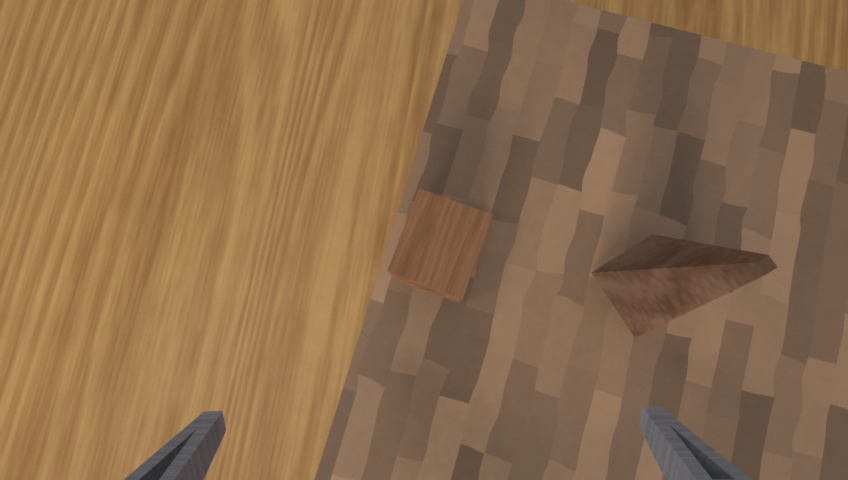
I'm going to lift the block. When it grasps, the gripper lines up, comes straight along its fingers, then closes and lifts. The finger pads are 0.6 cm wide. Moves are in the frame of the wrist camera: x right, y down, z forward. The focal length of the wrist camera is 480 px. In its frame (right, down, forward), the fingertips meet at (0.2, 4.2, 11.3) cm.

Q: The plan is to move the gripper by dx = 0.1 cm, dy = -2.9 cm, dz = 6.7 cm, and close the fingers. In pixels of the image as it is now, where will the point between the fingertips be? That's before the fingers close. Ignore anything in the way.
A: (432, 275)

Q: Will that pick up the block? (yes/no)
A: yes
